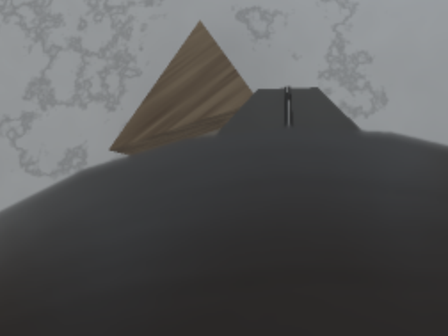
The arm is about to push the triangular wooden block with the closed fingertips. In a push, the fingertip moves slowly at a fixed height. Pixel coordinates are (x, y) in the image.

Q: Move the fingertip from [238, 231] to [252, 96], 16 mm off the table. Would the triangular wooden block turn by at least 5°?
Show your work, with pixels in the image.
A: In the image, it goes mostly up.
The center of mass is at [197, 96].
The push's line passes right of the center of mass.
Pushing up, right of the center of mass, turns it counterclockwise.
Answer: Yes
